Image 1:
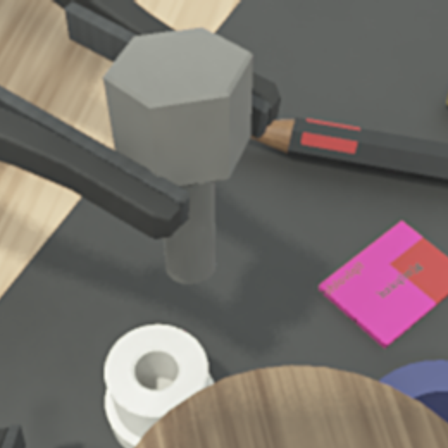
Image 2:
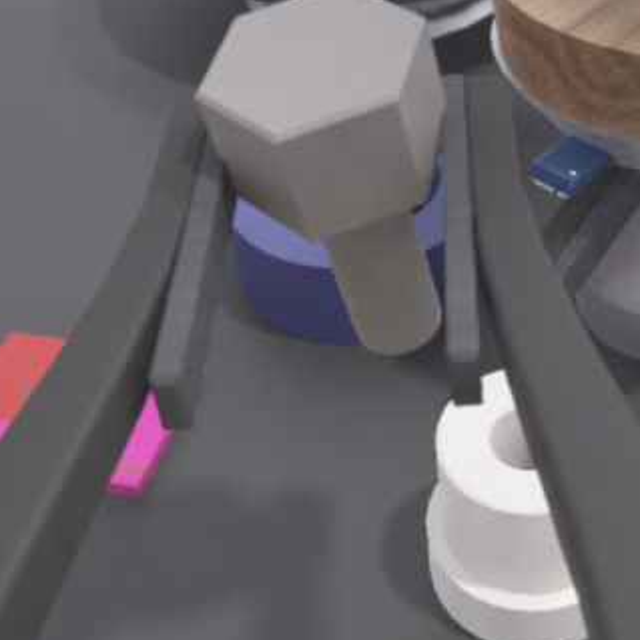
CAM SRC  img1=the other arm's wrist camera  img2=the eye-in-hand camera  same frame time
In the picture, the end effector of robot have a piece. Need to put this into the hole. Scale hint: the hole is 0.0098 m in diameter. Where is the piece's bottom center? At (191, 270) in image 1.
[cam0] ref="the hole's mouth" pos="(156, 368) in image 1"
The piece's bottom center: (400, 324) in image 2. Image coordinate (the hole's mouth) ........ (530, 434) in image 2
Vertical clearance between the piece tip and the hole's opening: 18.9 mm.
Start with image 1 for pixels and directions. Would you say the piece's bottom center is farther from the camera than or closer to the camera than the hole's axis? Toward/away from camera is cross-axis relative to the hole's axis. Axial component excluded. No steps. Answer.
farther
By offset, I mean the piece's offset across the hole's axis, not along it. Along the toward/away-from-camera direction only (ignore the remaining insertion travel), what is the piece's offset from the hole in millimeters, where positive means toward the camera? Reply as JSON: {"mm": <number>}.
{"mm": -10.7}
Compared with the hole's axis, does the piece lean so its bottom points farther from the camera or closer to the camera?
closer
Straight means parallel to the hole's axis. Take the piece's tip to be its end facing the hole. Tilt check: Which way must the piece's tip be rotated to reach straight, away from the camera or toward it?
The tip must be rotated 11° away from the camera.
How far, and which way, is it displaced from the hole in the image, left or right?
9.0 mm right
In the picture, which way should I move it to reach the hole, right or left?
left
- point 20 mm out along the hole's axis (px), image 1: (148, 318)
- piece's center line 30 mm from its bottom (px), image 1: (181, 122)
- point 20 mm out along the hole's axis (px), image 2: (527, 309)
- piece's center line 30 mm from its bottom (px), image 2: (334, 126)
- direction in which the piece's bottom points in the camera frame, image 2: [0.17, 0.72, 0.67]
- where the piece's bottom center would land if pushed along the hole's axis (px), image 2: (411, 441)
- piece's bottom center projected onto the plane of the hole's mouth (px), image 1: (193, 322)
